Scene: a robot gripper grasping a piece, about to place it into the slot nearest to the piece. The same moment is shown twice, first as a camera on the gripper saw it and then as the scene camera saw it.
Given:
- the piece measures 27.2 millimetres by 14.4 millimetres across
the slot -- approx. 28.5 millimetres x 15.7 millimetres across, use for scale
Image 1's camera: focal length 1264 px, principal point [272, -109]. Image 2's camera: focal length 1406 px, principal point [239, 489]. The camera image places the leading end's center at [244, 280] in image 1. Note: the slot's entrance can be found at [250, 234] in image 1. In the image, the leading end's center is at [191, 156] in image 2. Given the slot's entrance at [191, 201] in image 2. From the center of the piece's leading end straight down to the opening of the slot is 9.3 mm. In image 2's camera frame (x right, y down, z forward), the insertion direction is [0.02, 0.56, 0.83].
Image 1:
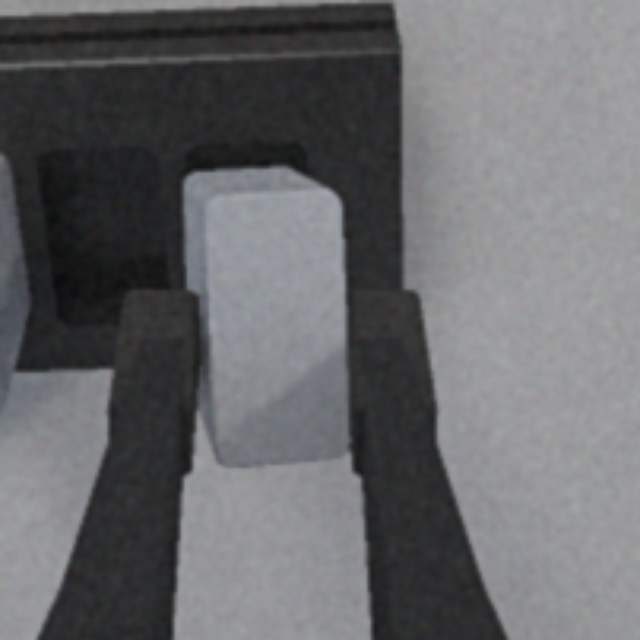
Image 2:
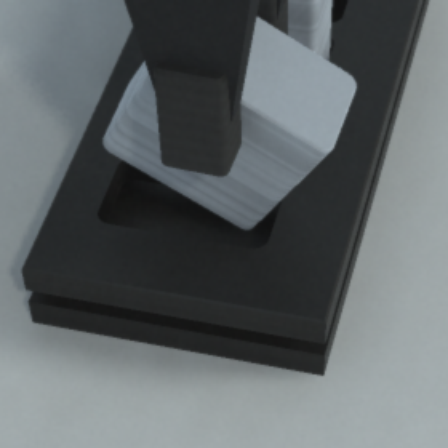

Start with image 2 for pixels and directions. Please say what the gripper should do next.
Swing the piece's rear end 24 deg to the left and 20 deg further from the camera, pivoting on its leading end. Turn it 2 deg anticlockwise, as seen from its rear end. Then push it straight in.
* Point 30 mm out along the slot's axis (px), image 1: [245, 408]
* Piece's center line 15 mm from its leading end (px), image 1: [261, 304]
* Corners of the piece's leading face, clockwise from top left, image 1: [182, 172], [296, 166], [305, 389], [190, 399]
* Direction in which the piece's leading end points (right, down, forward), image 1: [-0.16, 0.12, 0.98]
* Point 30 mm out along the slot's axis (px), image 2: [181, 50]
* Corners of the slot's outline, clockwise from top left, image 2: [122, 155], [287, 182], [265, 250], [93, 221]
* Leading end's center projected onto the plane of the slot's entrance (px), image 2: [194, 199]
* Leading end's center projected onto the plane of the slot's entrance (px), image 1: [245, 233]
